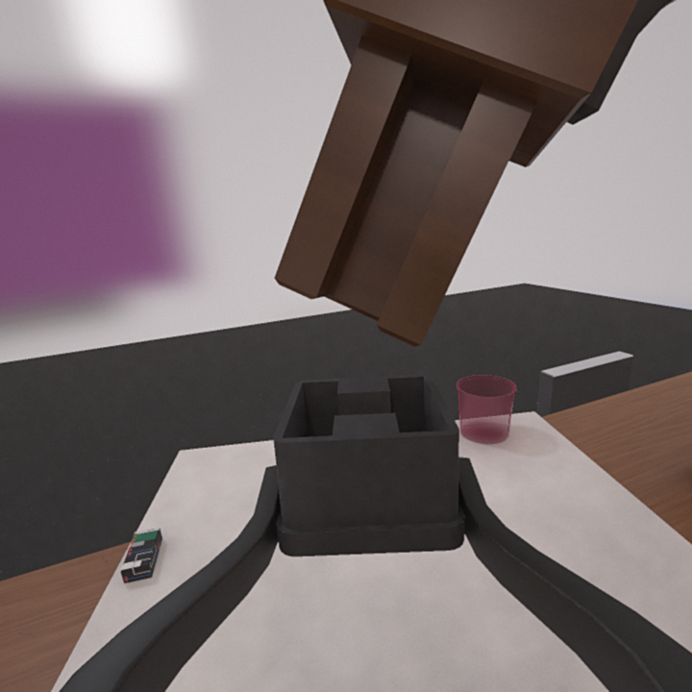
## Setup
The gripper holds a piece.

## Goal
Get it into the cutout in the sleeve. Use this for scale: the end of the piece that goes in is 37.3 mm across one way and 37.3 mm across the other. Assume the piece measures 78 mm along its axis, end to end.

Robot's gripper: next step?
Swing the piece's back end 25.7° left, pivoting on its tip. Roll it 12.1° counterclockwise, as seen from its back end. Move the piece 8.5 mm closer to the camera. Then push it straight in.
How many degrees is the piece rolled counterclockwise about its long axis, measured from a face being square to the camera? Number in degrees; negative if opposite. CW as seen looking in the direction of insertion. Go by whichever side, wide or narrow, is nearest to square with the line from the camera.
-8.0
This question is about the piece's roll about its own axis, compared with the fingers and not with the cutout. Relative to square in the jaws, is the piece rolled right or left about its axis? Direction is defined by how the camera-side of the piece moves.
left
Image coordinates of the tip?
[359, 308]
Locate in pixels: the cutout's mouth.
[364, 402]
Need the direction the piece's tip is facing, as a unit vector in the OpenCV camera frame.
[-0.38, 0.89, 0.25]
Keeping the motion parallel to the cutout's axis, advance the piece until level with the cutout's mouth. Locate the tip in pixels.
[363, 391]
